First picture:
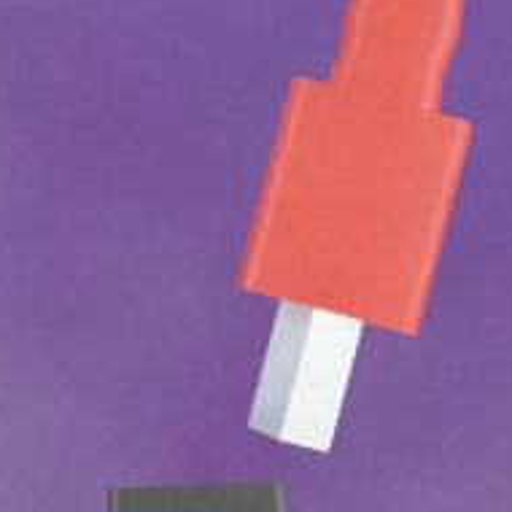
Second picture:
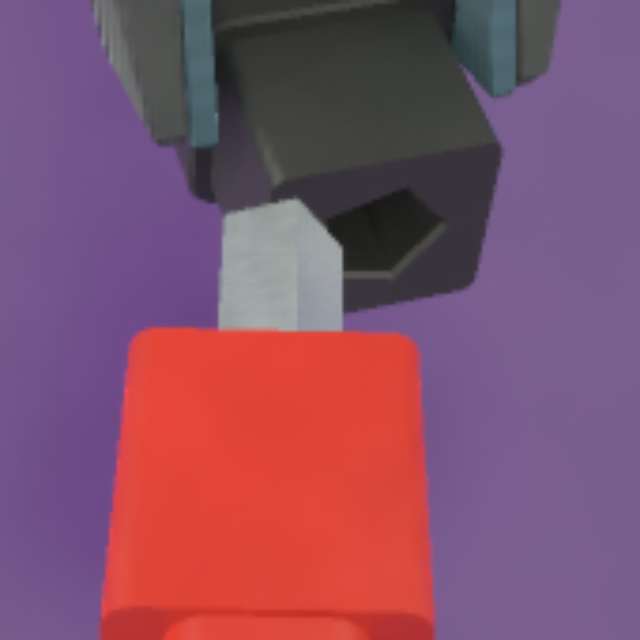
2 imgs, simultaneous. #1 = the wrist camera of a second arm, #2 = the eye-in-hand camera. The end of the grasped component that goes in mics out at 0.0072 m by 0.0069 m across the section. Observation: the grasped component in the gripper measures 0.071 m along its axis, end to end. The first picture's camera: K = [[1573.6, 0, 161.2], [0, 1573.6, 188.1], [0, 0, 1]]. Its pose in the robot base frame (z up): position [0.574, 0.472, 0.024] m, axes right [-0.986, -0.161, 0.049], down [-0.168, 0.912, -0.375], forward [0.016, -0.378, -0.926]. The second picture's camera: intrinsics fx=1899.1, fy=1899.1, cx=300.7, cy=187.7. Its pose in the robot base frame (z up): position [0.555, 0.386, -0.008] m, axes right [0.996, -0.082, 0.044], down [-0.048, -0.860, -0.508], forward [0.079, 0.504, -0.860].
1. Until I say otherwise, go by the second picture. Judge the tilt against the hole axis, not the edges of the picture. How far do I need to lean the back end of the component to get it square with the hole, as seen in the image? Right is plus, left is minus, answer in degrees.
14°
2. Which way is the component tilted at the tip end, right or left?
Right
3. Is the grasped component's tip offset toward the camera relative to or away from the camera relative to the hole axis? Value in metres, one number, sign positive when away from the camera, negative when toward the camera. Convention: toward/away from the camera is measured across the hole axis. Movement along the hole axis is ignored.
-0.0080
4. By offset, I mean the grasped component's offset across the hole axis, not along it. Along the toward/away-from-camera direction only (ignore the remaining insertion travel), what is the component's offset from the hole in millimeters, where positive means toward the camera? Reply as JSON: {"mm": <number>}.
{"mm": 8.0}
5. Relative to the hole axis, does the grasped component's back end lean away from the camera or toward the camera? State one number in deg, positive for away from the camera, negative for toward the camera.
-14
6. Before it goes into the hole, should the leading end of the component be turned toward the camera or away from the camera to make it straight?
toward
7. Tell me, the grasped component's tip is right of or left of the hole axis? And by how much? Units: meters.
0.0058 m left
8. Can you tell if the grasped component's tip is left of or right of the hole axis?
left
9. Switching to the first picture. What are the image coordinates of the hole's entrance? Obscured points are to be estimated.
(196, 485)
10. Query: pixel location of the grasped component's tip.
(290, 439)
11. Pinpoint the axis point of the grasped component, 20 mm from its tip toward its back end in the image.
(352, 209)
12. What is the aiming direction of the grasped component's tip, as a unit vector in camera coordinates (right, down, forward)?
[-0.26, 0.96, -0.04]
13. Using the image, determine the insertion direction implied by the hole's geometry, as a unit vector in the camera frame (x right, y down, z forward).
[0.04, 0.98, -0.20]
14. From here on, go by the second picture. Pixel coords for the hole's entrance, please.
(378, 238)
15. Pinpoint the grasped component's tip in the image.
(276, 242)
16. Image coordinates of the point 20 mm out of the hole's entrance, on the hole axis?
(490, 502)
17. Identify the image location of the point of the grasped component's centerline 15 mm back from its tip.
(272, 432)
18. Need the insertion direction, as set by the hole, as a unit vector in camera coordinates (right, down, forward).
[-0.29, -0.73, 0.62]
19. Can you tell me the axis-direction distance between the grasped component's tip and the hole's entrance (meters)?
0.0034
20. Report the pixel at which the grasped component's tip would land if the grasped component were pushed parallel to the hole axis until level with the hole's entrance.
(260, 199)
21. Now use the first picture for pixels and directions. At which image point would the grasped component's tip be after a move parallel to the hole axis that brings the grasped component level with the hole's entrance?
(292, 481)
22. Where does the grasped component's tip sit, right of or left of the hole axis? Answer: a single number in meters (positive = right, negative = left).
+0.0082
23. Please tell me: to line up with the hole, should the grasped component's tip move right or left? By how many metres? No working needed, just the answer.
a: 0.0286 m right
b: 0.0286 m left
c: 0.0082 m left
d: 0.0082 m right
c
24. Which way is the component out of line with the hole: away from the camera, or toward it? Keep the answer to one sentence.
It is out of line toward the camera.
